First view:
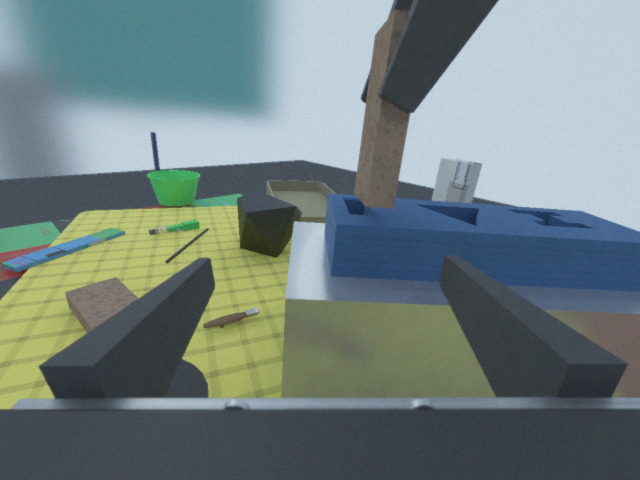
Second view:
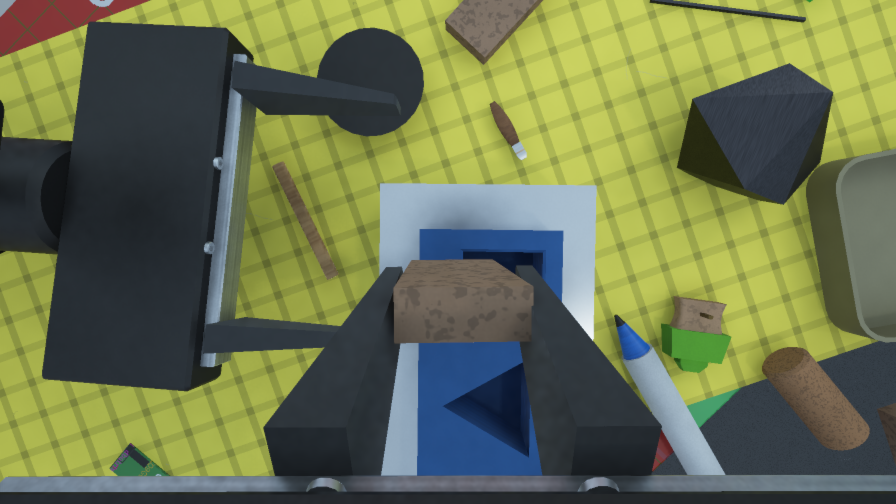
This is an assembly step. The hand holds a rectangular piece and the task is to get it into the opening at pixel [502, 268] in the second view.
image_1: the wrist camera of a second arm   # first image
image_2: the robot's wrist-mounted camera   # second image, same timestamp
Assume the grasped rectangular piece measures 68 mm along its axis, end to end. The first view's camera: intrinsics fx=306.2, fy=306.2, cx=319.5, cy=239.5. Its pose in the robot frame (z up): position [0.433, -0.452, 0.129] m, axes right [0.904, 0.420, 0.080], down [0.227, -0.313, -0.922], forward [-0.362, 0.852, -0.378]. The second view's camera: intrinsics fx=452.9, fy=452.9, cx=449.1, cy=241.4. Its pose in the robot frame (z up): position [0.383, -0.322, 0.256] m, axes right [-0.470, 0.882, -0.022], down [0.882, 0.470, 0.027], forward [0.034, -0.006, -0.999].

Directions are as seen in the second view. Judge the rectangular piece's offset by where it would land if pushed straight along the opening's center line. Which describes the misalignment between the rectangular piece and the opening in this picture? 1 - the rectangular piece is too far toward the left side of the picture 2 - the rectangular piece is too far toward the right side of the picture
1

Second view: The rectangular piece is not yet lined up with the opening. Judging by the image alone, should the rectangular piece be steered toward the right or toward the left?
Toward the right

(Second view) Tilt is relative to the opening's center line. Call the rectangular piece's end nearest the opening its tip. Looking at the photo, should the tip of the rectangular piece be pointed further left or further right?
It should be pointed further right.

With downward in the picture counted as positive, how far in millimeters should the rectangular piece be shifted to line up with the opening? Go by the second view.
-1.8 mm

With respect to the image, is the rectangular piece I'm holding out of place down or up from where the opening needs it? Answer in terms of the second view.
down

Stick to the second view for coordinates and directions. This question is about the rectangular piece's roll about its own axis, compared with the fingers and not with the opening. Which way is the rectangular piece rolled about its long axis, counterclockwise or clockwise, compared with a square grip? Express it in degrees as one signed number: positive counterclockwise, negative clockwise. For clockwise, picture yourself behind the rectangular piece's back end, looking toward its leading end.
0

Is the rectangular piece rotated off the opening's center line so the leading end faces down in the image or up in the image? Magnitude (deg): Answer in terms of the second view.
Up, 1°

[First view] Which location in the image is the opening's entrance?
(358, 205)

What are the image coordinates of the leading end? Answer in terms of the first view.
(371, 200)

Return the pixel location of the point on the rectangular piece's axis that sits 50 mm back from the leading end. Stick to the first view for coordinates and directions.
(390, 78)

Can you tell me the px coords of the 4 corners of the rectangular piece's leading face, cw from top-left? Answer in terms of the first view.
(354, 193), (376, 195), (393, 208), (366, 206)

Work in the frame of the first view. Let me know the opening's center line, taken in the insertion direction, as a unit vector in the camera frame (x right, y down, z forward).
[-0.08, 0.92, 0.38]

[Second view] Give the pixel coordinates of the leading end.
(452, 275)

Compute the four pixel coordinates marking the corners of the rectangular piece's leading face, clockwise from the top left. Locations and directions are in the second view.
(411, 260), (492, 259), (492, 291), (411, 292)

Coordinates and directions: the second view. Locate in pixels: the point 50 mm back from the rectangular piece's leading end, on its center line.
(459, 299)

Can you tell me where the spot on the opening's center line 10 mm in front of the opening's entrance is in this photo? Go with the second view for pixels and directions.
(505, 271)

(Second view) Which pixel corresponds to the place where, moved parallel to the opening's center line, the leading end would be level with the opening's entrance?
(452, 273)

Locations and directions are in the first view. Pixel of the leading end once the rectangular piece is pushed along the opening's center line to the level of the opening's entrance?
(369, 217)

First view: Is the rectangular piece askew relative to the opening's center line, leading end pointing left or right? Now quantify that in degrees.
0°

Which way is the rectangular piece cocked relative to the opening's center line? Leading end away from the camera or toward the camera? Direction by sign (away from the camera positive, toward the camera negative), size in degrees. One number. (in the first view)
-3
